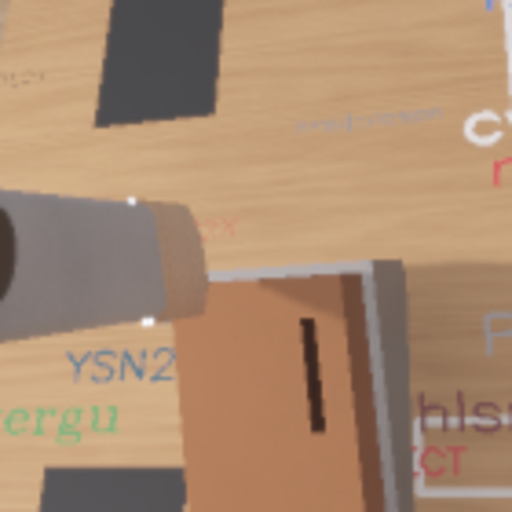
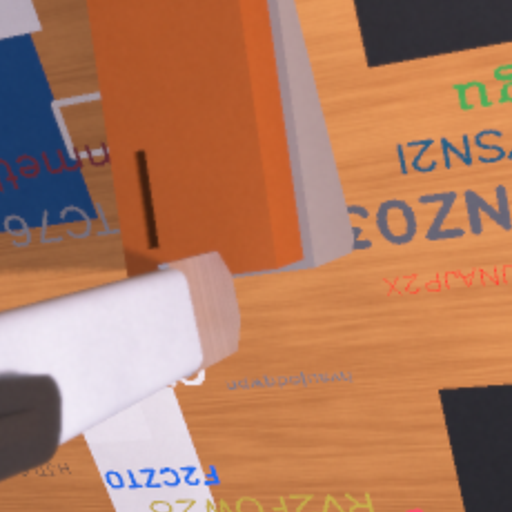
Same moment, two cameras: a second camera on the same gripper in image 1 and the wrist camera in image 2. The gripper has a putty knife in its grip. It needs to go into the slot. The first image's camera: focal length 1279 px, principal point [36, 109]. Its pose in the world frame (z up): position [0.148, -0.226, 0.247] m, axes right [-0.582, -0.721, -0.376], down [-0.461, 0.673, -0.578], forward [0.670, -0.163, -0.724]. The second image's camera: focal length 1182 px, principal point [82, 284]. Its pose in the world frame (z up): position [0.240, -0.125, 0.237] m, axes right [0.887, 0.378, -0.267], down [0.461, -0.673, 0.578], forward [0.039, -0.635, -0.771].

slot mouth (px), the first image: [313, 375]
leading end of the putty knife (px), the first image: [203, 259]
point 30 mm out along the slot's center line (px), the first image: [276, 391]
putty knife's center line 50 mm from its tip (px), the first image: [113, 262]
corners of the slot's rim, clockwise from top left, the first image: [300, 318], [314, 317], [326, 433], [311, 434]
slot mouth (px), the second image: [146, 199]
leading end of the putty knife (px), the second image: [234, 297]
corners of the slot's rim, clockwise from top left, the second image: [132, 151], [144, 149], [159, 247], [147, 249]
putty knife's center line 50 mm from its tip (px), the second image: [151, 330]
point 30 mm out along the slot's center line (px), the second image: [91, 205]
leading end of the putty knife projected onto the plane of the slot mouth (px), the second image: [240, 294]
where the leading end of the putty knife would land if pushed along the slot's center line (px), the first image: [209, 259]

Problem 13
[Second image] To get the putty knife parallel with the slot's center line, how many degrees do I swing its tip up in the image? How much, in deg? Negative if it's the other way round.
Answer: 0

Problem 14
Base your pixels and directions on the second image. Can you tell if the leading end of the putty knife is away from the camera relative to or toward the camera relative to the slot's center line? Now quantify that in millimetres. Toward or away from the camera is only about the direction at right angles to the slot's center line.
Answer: toward, 15.5 mm

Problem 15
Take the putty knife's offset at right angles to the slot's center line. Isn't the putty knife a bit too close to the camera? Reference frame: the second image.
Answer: Yes

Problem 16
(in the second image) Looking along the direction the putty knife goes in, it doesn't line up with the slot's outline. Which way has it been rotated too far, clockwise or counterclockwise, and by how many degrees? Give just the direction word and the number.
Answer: counterclockwise 4

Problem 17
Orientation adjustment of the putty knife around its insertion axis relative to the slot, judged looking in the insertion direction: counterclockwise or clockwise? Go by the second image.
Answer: clockwise
